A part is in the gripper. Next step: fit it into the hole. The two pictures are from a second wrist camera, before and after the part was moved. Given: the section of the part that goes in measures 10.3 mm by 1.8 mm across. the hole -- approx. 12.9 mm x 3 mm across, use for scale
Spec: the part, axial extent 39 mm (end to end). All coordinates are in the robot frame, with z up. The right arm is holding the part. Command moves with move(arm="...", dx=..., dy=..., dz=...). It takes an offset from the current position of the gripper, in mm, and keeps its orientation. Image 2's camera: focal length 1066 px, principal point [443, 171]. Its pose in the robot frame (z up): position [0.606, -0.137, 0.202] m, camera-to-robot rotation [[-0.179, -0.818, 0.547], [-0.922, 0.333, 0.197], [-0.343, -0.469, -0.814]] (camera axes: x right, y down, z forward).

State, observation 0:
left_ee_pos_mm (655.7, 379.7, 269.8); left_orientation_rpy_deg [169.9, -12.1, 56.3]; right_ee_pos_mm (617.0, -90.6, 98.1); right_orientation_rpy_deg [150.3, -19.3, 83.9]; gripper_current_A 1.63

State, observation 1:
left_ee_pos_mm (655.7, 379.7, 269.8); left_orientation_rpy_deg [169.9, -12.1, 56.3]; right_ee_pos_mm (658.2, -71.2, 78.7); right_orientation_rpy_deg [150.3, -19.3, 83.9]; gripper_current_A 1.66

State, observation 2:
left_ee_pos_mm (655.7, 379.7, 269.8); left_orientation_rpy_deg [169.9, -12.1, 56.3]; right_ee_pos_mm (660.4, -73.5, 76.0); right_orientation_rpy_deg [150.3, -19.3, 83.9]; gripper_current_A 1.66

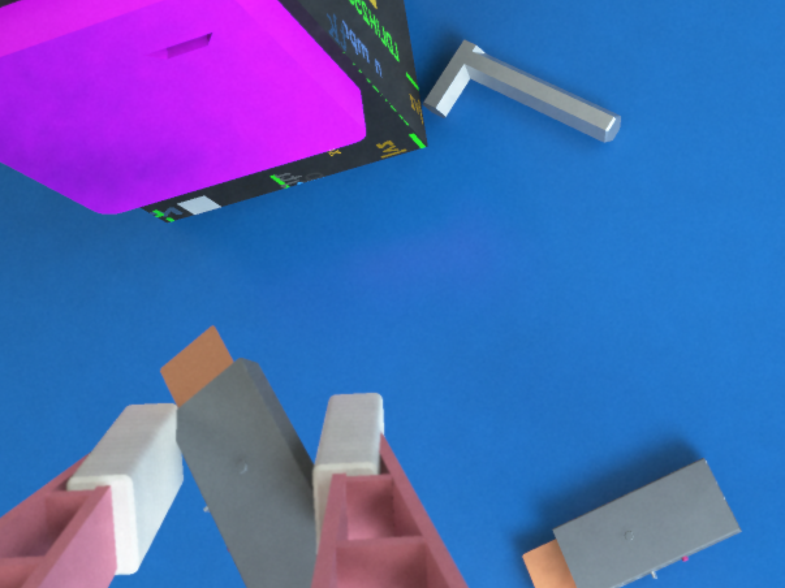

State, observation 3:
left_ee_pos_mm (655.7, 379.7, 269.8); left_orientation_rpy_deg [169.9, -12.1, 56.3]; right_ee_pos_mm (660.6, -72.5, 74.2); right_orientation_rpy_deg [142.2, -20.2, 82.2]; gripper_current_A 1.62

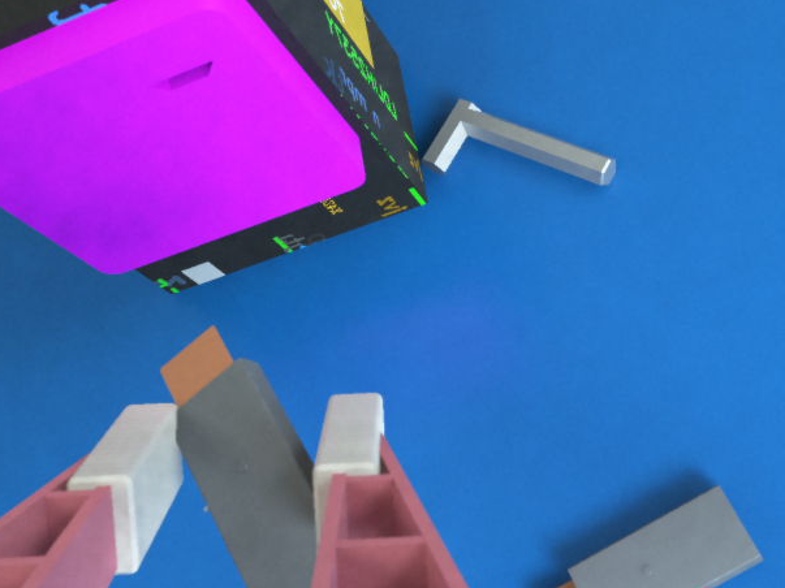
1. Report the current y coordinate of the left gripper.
379.7

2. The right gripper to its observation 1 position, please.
move(arm="right", dx=-2.4, dy=1.3, dz=4.5)
